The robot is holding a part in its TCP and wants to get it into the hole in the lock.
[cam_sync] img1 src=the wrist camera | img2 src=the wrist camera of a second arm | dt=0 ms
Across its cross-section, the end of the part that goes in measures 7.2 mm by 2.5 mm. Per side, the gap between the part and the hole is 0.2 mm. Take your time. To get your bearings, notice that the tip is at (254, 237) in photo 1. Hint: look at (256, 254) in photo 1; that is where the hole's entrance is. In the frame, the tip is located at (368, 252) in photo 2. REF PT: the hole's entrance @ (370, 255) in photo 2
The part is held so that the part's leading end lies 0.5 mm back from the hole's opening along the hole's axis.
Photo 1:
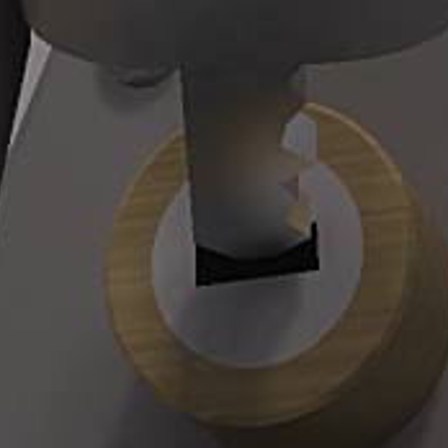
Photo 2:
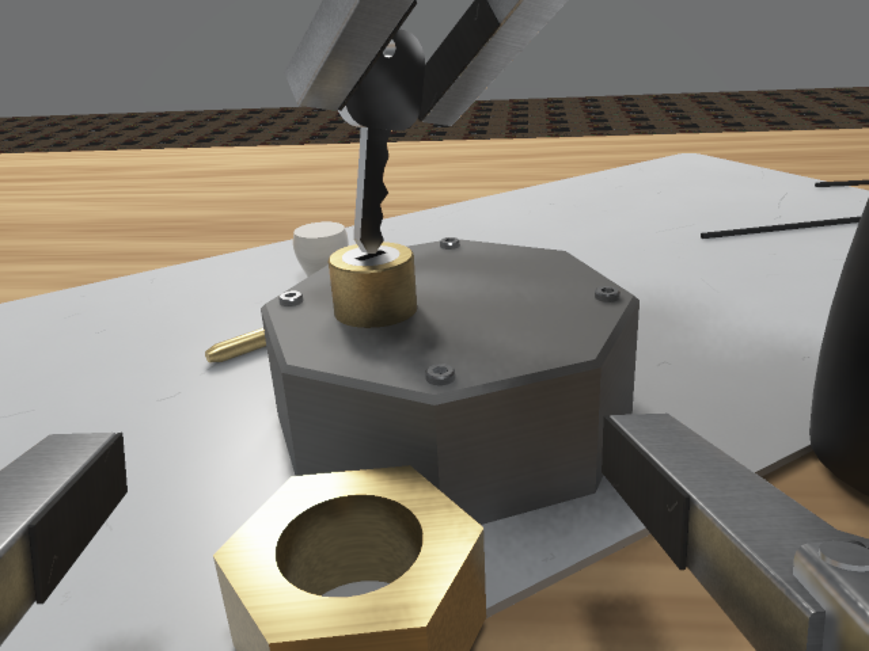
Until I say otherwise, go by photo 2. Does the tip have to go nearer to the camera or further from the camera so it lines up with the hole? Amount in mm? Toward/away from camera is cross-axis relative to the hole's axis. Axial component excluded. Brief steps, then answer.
Photo 2: tip at (368, 252), hole at (370, 255)
Photo 1: tip at (254, 237), hole at (256, 254)
Let g be the gap along the axis, d the offset away from photo 2's camera, and s the offset to the right in photo 2
s ≈ -0.5 mm
In photo 2 it looks 0.7 mm out along the axis: 0.94 g + 0.34 d = 0.7
In photo 1 it looks 0.6 mm across the axis (right is positive): 0.97 d + 0.24 s = 0.6
Solving: g = 0.5 mm, d = 0.7 mm
Answer: 0.7 mm nearer

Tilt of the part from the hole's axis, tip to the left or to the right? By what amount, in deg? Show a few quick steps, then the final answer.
Tip at (368, 252)
30 mm back along its center line: (378, 118)
If it were straight, that would be at (356, 120)
The difference has a component of 22.7 px to the right
At about 4.62 px/mm, that's 22.7 / 4.62 = 4.9 mm
Its rear end leans asin(4.9 / 30) = 9° that way, so its tip points to the left
Answer: 9 deg left

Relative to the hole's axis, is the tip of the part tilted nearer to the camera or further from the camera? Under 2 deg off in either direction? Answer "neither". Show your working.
If it were straight, the part would be seen about 70° from end-on
It's seen about 83° from end-on
Its rear end leans 83 - 70 = 13° further from the camera, so its tip points nearer to the camera
Answer: Nearer

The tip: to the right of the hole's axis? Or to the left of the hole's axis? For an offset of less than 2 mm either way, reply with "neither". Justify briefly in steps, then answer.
Tip at (368, 252), hole at (370, 255)
Gap along the axis ≈ 0.5 mm
Pushed straight in, it lands at (368, 254)
Its miss has a component of 2.0 px to the left
Scale that way ≈ 4.38 px/mm
Offset = 2.0 / 4.38 = 0.5 mm
Answer: neither

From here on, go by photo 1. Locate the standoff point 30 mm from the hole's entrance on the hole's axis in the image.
(98, 94)

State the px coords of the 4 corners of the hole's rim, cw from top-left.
(195, 238), (317, 221), (319, 270), (196, 287)

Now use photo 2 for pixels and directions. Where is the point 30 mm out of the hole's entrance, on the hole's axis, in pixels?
(358, 123)

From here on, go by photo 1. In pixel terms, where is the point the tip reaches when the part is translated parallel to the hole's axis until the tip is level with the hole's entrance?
(257, 240)

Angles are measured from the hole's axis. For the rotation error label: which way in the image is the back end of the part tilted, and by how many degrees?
Right, 14°

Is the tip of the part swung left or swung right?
It's swung left.
